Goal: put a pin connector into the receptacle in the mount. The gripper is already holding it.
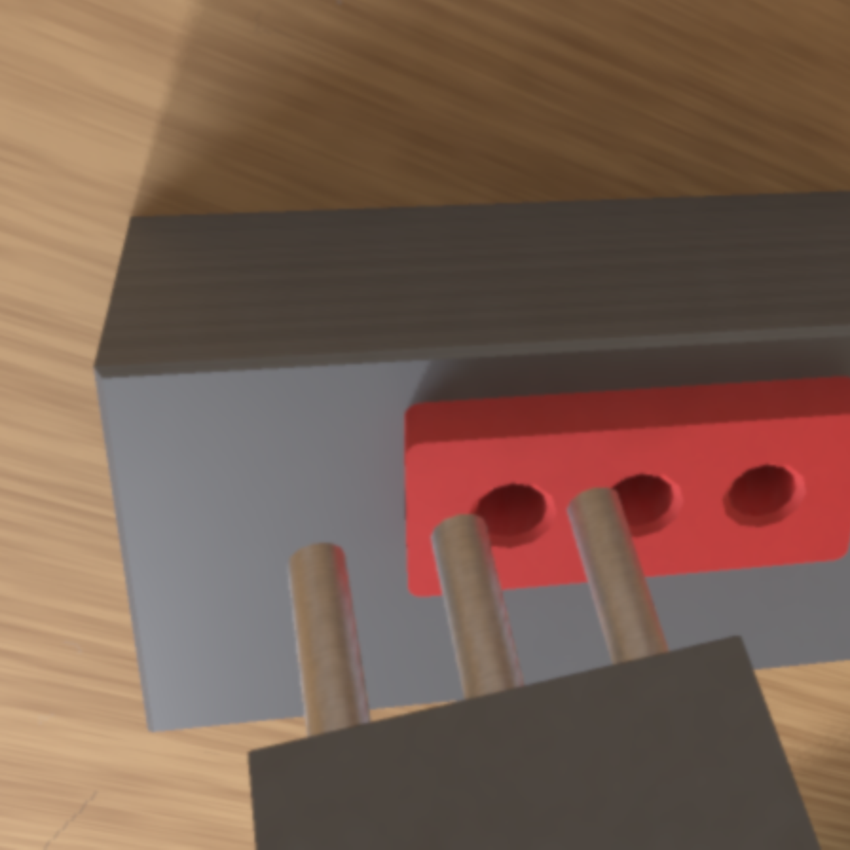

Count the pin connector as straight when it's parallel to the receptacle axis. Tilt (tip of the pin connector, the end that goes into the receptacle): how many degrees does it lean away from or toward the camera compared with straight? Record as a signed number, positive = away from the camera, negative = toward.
-10°
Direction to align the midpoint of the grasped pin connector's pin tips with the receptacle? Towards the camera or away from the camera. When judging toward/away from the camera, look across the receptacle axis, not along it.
Away
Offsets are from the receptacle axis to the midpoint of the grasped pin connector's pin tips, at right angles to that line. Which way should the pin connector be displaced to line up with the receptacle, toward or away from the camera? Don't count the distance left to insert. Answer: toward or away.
away
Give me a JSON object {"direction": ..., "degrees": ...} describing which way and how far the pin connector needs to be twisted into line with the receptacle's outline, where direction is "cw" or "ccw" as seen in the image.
{"direction": "cw", "degrees": 2}
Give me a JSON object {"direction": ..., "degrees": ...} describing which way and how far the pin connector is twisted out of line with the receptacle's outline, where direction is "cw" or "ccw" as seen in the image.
{"direction": "ccw", "degrees": 2}
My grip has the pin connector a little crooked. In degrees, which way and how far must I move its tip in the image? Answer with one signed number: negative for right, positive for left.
-6°
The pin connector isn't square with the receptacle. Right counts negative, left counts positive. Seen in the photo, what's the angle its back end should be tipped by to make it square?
6°
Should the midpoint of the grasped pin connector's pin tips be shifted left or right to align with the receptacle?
Right
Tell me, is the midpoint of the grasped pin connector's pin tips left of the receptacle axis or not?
Yes
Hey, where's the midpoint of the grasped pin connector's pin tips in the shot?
x=458, y=531
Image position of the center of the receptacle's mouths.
x=640, y=505
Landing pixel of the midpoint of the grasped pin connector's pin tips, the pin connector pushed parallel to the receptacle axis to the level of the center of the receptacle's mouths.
x=454, y=482
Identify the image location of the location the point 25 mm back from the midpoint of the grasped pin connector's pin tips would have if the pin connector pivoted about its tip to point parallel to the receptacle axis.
x=478, y=790
